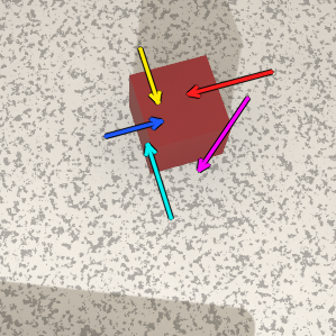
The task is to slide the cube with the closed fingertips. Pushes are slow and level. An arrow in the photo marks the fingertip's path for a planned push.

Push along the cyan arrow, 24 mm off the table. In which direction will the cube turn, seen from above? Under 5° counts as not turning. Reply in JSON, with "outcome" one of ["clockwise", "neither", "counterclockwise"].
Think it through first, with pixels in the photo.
The push goes from (171, 218) to (147, 144).
In the photo, it goes mostly up.
The center of mass is at (177, 115). Projected to the push's height, it's at (178, 110).
The push's line passes left of the center of mass.
Pushing up, left of the center of mass, turns it clockwise.
Answer: {"outcome": "clockwise"}
